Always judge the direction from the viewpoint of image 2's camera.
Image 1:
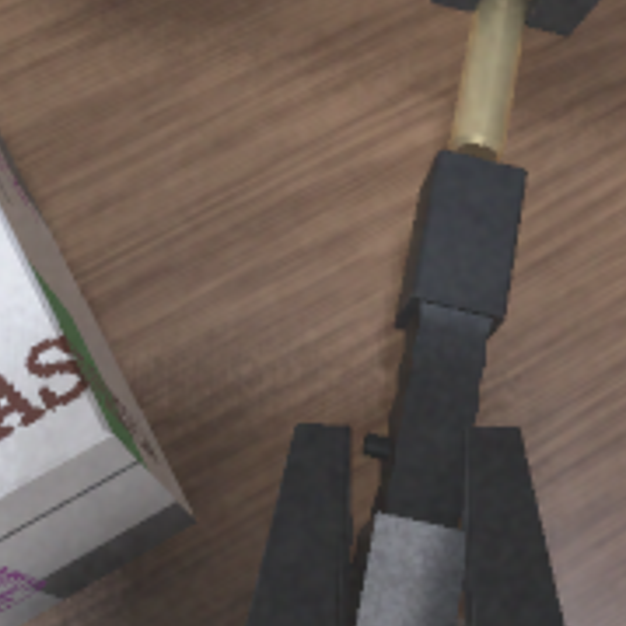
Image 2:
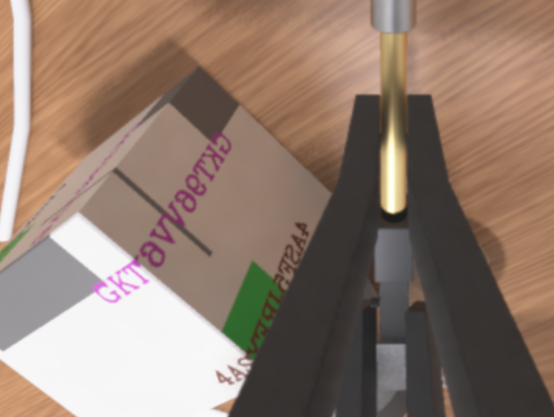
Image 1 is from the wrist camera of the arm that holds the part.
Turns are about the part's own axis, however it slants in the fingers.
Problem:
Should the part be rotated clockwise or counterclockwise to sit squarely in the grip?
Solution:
Clockwise
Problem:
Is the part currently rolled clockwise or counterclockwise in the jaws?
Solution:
Counterclockwise
